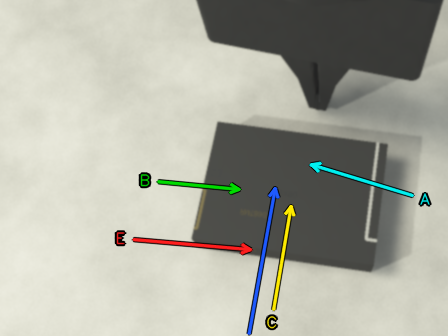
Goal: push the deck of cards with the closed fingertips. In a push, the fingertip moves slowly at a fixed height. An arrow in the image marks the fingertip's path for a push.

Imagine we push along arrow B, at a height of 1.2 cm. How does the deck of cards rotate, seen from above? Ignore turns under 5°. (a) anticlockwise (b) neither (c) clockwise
b
